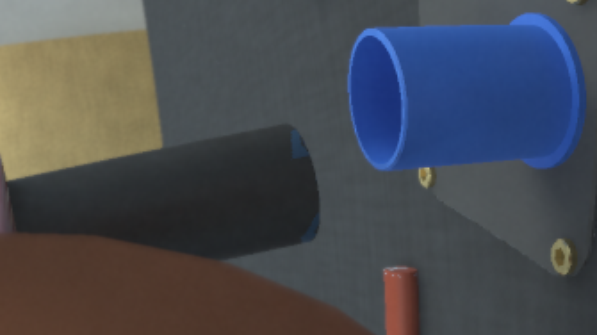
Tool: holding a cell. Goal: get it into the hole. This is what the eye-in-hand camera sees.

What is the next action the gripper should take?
Swing the cell's tail end 5.5° toward the top of the picture, pivoting on its tip. Shift the cell 12.9 mm toward the top of the picture and 7.1 mm nearer to the camera. Then slide it straight in.
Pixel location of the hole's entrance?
(374, 100)
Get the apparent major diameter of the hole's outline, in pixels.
129 px
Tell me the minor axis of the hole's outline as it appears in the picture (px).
50 px
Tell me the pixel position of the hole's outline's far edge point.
(351, 104)
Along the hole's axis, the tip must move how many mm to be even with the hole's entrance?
13.0 mm
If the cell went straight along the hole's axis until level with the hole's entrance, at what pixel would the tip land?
(366, 175)
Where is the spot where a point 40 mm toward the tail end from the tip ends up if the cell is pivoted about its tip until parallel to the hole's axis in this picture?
(73, 206)
